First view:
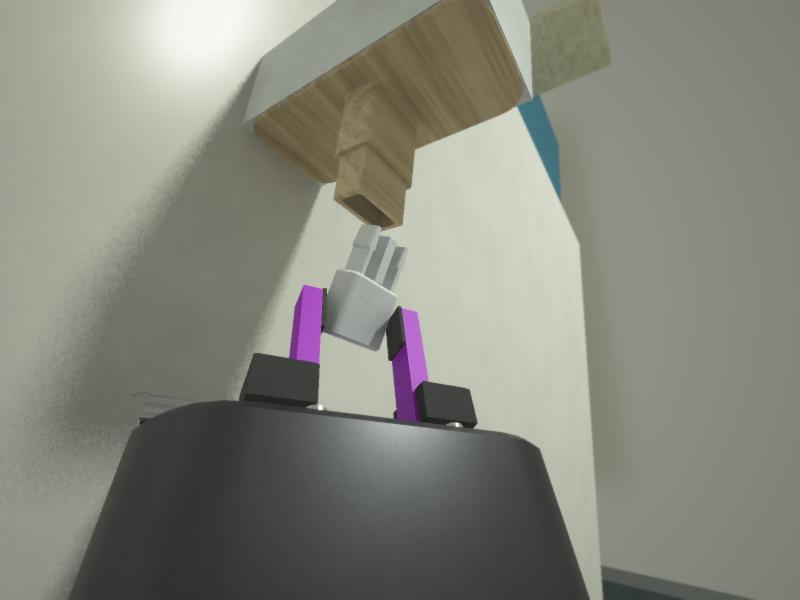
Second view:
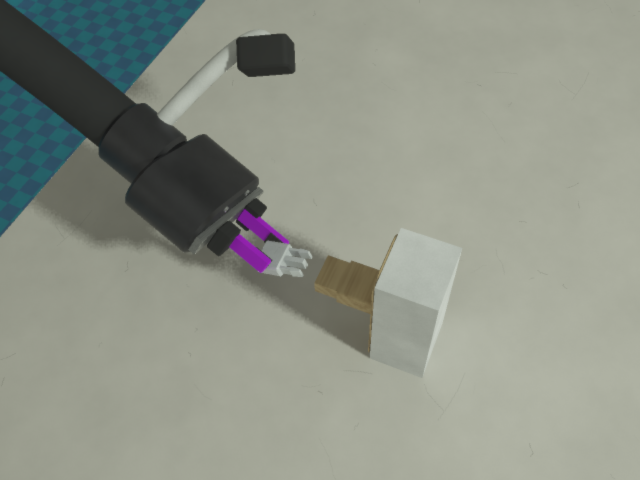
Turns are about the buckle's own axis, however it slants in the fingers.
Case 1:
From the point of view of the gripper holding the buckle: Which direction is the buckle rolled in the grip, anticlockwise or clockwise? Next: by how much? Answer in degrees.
30 deg clockwise
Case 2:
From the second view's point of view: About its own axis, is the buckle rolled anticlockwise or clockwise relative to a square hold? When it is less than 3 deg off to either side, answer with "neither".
anticlockwise
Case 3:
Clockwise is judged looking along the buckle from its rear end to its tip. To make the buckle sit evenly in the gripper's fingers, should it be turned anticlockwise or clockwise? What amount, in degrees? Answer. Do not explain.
30 deg anticlockwise
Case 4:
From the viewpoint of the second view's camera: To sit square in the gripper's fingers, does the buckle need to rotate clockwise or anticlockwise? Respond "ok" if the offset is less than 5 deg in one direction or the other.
clockwise
